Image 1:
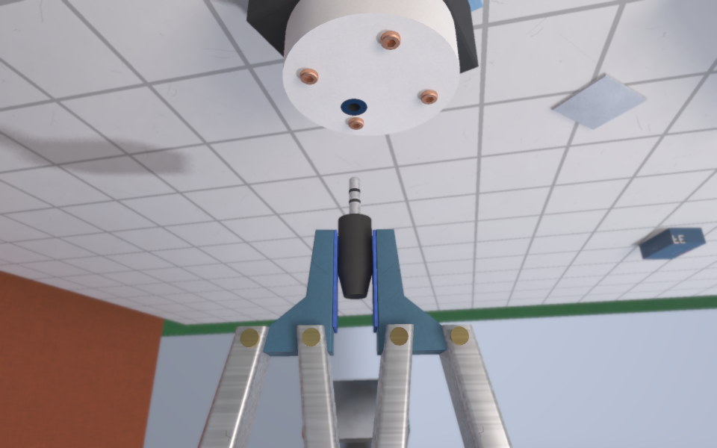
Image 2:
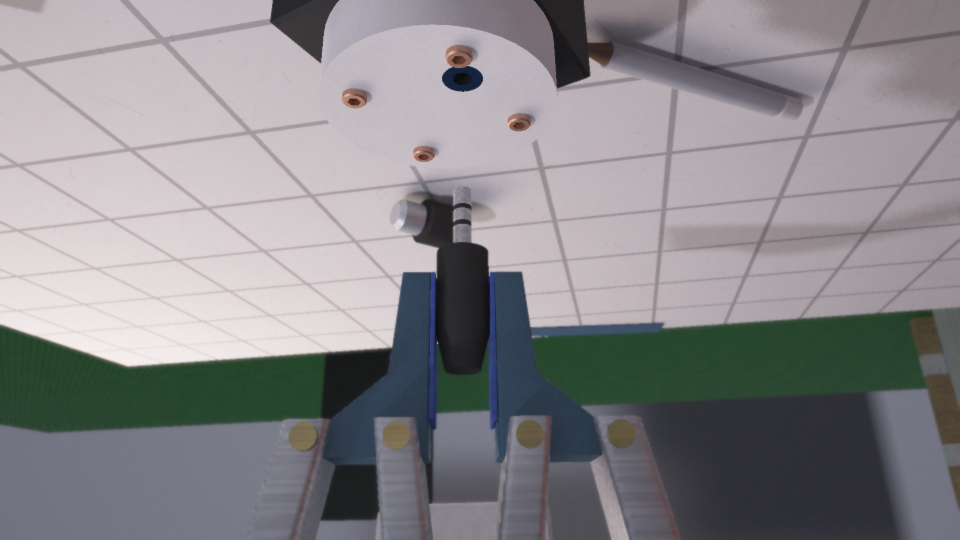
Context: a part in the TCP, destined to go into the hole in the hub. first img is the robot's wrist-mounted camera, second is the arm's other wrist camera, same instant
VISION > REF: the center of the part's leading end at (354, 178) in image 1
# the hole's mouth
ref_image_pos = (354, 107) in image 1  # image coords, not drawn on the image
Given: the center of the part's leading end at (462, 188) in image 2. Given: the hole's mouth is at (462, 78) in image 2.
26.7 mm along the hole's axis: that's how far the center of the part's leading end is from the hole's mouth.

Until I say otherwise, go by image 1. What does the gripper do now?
It's lined up and straight, so push it straight in.
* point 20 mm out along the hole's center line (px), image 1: (354, 159)
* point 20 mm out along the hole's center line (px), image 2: (462, 159)
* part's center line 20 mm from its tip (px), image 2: (462, 281)
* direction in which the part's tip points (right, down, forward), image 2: [-0.01, -0.93, 0.37]
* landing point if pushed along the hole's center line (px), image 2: (461, 78)
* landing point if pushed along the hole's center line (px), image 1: (354, 107)
